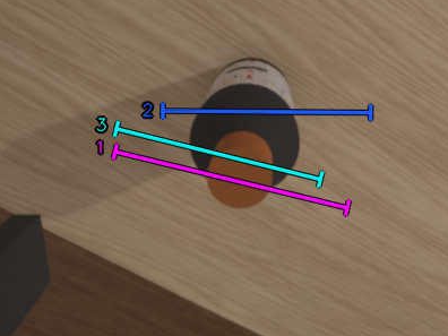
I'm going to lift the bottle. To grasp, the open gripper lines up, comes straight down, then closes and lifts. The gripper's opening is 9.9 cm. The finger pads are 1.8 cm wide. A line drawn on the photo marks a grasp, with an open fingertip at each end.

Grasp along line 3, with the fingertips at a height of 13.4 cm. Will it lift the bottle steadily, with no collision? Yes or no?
Yes
